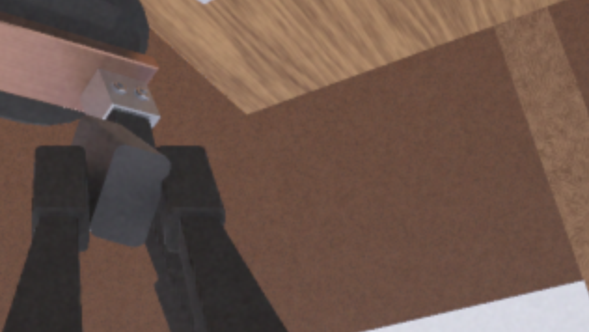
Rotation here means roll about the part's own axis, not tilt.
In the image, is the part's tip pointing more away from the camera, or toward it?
Away

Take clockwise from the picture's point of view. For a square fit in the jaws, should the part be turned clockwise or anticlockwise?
Anticlockwise

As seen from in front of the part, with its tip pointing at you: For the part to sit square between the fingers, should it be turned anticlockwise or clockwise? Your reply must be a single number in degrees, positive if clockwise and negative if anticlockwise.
+18.2

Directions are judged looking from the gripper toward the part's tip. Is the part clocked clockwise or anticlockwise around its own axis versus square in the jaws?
Clockwise
